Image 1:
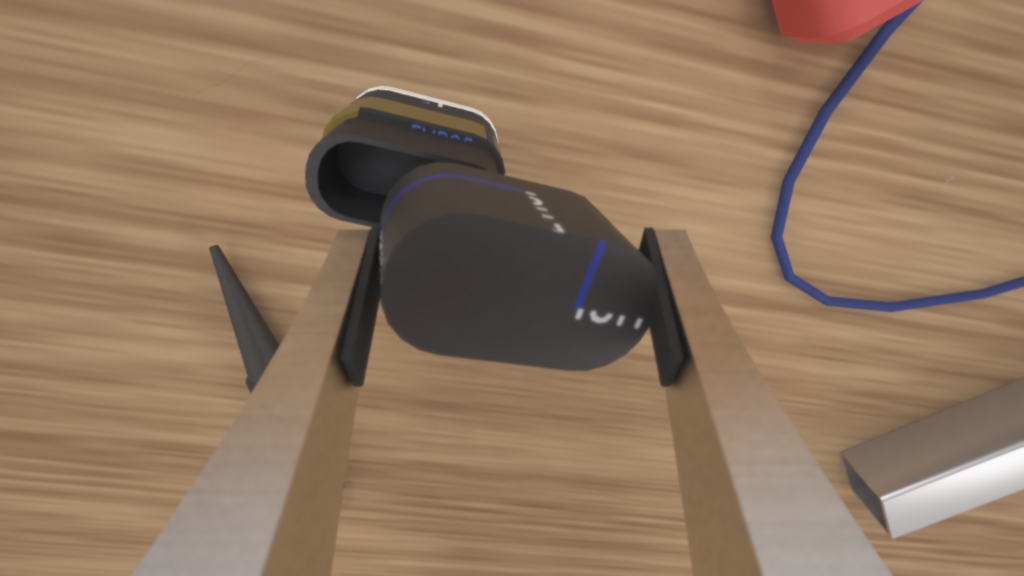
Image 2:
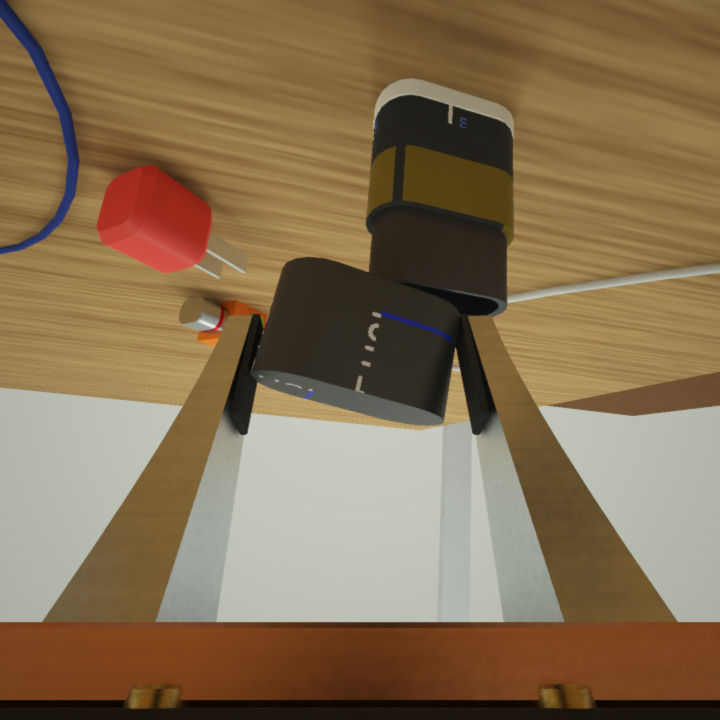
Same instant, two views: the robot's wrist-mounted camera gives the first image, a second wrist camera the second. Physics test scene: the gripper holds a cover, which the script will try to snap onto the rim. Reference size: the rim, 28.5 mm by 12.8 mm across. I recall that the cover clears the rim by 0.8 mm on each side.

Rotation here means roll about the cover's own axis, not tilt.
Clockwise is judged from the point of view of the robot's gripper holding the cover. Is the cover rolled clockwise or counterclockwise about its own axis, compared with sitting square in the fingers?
clockwise
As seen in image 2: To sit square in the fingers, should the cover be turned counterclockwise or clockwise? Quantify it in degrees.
17° counterclockwise
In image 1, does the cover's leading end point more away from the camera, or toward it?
away
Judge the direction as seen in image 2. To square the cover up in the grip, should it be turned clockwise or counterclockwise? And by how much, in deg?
17° counterclockwise
